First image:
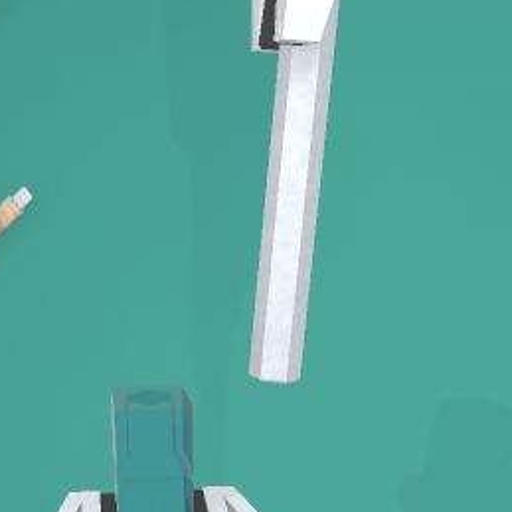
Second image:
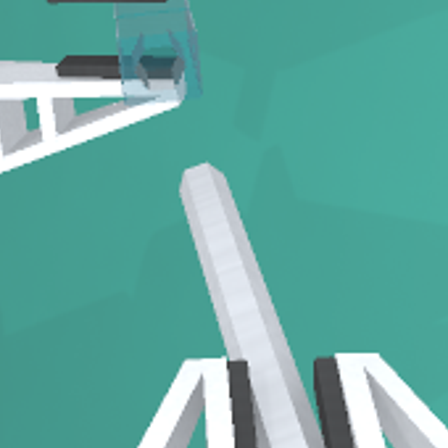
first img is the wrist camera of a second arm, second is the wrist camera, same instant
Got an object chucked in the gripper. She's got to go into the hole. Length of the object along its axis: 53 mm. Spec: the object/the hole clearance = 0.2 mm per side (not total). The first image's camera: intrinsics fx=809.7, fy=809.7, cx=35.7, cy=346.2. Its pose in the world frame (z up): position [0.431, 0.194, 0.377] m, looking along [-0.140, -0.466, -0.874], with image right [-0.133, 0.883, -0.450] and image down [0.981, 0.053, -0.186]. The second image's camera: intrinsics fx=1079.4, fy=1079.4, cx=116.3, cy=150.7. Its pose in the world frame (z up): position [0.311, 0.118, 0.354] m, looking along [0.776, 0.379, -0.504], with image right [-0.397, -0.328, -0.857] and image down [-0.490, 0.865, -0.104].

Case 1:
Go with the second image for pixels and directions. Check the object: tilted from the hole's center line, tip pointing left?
Yes
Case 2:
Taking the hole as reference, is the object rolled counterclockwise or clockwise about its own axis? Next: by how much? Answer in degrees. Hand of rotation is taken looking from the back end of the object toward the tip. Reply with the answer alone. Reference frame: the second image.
Counterclockwise, 14 degrees
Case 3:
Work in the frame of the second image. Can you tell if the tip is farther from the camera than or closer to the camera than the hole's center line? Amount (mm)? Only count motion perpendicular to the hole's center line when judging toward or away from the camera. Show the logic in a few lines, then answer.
The second image: tip at (201, 181), hole at (160, 68)
The first image: tip at (273, 379), hole at (149, 397)
Let g be the gap along the axis, d the offset away from the second image's camera, and s the offset to the right in the second image
s ≈ 2.4 mm
In the second image it looks 15.7 mm out along the axis: 0.34 g + 0.94 d - 0.02 s = 15.7
In the first image it looks 2.0 mm out along the axis: 0.96 g + 0.05 d + 0.28 s = 2.0
Solving: g = 0.5 mm, d = 16.6 mm
Final answer: Farther, 16.6 mm
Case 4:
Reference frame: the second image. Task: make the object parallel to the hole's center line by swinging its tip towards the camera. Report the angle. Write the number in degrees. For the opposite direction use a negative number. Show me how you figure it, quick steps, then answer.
If it were straight, the object would be seen about 26° from end-on
It's seen about 33° from end-on
Its back end leans 33 - 26 = 7° farther from the camera, so its tip points closer to the camera
Final answer: -7
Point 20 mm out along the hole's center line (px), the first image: (145, 236)
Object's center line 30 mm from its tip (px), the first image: (297, 140)
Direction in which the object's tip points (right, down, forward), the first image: [-0.05, 0.99, 0.15]
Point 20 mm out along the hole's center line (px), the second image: (170, 129)
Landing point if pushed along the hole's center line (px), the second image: (200, 179)
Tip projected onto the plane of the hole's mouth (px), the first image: (273, 382)
